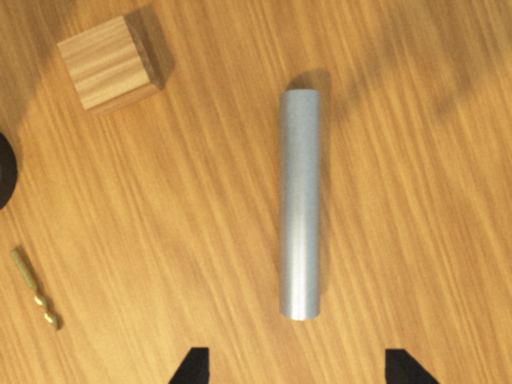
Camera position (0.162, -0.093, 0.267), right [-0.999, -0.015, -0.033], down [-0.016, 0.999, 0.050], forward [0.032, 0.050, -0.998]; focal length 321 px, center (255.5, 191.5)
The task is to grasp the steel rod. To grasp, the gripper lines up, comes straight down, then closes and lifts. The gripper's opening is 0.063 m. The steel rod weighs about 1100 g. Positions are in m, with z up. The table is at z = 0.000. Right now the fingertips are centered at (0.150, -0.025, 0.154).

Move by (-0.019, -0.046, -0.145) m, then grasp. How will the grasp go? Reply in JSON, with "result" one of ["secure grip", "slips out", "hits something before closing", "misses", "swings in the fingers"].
{"result": "secure grip"}

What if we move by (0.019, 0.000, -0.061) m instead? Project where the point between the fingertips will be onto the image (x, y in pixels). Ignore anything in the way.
(252, 297)

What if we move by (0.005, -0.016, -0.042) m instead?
(278, 280)

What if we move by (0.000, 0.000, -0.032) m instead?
(289, 322)

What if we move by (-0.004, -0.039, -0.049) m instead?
(296, 232)
